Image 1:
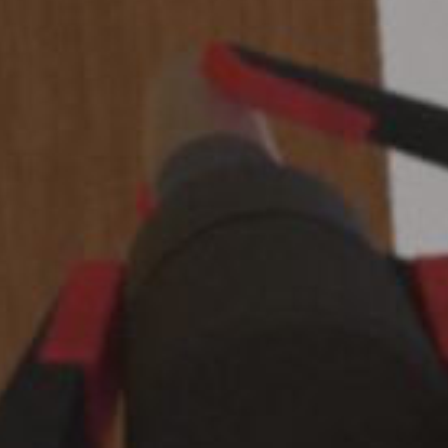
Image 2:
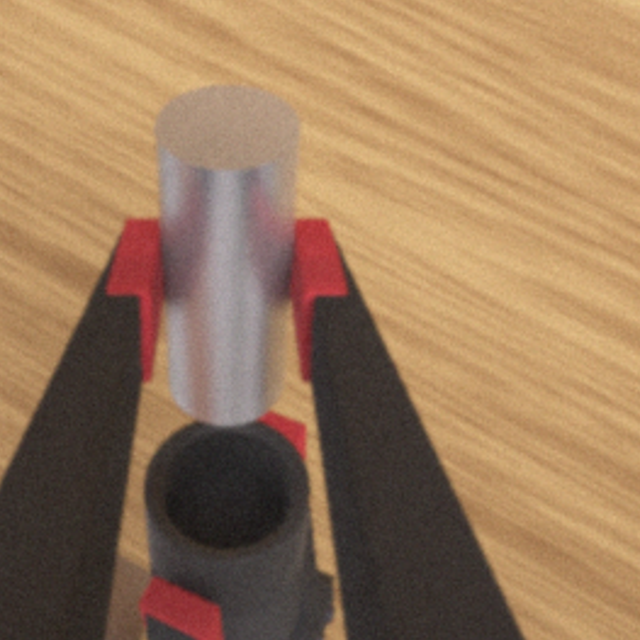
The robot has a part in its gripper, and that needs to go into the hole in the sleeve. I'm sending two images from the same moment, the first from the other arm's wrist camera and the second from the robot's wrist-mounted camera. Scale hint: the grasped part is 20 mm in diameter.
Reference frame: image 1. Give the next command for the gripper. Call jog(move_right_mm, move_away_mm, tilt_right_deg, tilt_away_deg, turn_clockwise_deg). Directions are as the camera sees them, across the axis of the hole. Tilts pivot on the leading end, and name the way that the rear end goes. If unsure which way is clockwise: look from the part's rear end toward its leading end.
jog(1.6, 1.5, 0, 0, 0)

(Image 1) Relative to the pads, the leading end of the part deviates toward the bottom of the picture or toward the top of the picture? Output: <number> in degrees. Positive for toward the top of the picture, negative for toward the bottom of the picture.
0
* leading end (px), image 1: (220, 200)
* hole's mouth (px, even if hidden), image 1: (252, 282)
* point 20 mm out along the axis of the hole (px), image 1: (238, 226)
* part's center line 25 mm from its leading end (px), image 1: (209, 149)
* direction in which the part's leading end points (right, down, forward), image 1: [0.13, 0.31, -0.94]
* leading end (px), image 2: (226, 376)
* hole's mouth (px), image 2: (227, 483)
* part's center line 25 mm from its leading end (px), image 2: (227, 272)
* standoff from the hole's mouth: 28.4 mm
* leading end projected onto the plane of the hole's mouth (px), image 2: (226, 473)
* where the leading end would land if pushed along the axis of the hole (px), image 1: (237, 275)
